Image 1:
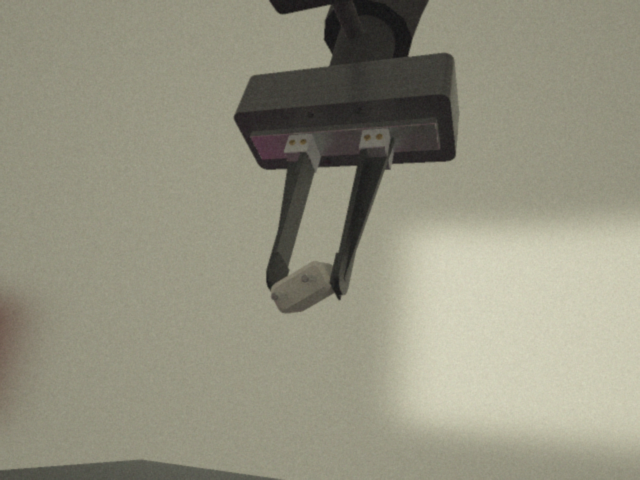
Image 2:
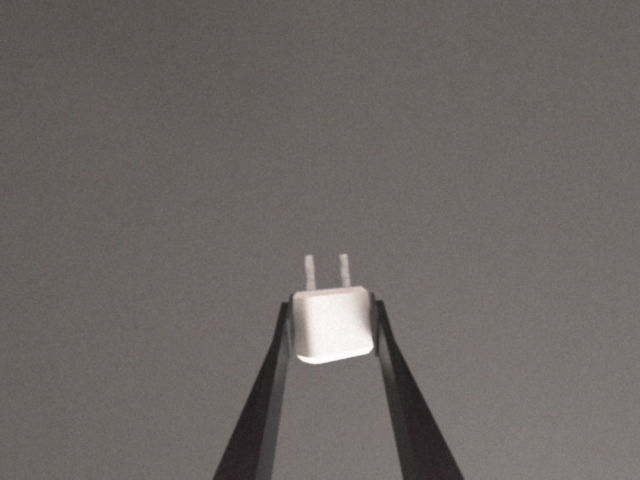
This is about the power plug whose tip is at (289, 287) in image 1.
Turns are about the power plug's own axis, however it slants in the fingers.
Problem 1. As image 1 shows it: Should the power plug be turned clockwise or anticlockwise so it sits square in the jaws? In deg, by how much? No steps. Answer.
Clockwise, 31.4 degrees
